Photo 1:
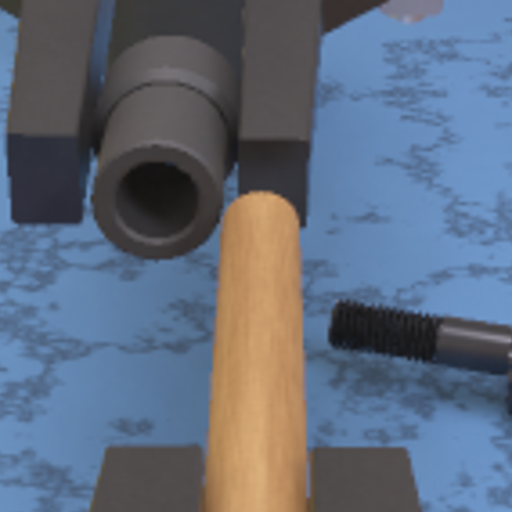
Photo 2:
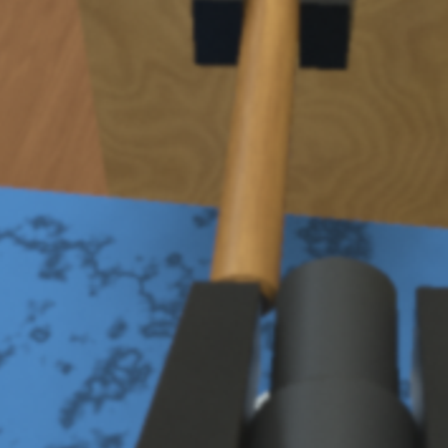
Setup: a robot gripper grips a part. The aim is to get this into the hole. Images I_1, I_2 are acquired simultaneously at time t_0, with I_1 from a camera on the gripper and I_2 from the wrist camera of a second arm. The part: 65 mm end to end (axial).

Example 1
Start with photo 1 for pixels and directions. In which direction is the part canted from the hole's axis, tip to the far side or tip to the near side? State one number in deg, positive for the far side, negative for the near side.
+0.5
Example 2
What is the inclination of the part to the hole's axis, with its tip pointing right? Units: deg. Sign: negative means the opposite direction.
0.0
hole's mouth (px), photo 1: (156, 202)
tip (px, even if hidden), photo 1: (260, 224)
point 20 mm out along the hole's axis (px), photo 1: (142, 295)
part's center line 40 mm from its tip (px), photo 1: (257, 435)
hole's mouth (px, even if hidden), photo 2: (337, 296)
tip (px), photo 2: (242, 303)
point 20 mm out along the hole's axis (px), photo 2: (340, 169)
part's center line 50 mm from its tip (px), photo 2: (271, 26)
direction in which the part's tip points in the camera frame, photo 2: [0.02, 0.60, -0.80]
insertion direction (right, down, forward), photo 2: [0.02, 0.60, -0.80]
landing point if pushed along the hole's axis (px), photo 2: (242, 306)
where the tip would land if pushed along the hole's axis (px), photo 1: (260, 222)
